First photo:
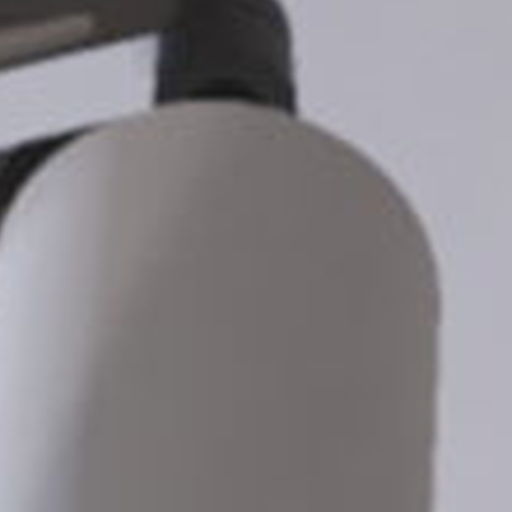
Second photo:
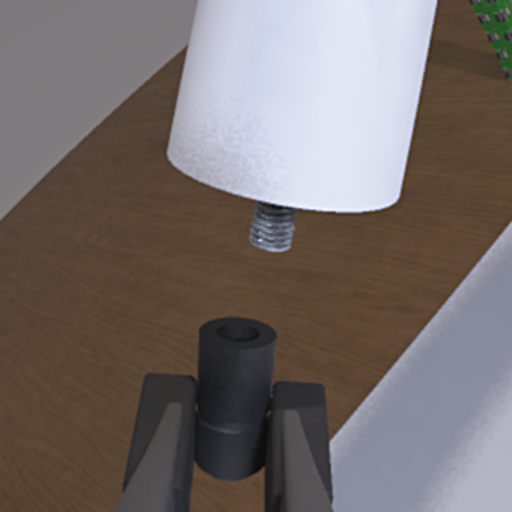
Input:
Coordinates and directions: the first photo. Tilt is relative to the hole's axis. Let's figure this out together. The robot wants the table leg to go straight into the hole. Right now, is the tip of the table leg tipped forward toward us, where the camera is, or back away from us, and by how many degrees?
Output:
Forward toward us, 7 degrees.

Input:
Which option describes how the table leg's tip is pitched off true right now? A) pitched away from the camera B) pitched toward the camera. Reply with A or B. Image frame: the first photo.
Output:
B

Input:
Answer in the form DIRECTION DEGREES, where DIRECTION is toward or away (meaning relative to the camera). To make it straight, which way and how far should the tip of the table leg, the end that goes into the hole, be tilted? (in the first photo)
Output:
away 7

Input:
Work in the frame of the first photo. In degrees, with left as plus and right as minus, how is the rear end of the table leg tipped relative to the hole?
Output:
+2°

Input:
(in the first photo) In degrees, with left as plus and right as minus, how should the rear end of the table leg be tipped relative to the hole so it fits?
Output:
-2°

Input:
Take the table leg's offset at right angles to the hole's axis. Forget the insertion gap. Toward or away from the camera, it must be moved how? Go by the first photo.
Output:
Toward the camera

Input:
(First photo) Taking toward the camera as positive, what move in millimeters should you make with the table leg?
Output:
3.8 mm
